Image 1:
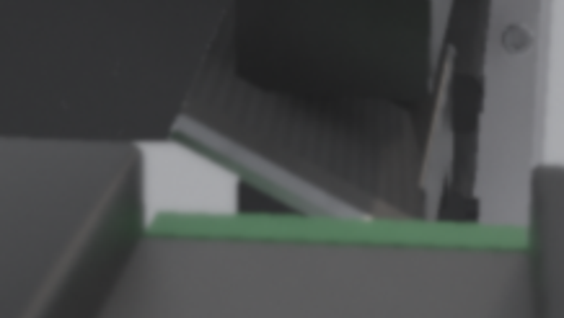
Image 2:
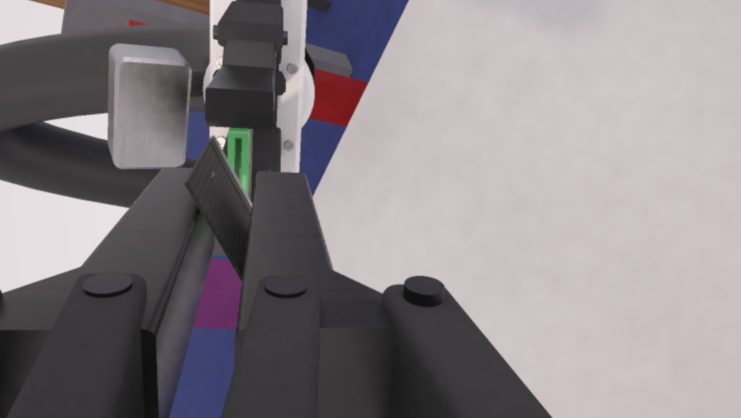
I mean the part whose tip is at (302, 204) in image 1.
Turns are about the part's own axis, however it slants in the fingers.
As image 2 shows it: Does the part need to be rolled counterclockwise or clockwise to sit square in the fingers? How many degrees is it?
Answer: clockwise, 29.0°
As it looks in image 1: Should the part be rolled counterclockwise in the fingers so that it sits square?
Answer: yes
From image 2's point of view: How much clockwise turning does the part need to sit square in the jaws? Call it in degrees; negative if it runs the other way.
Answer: 29.0
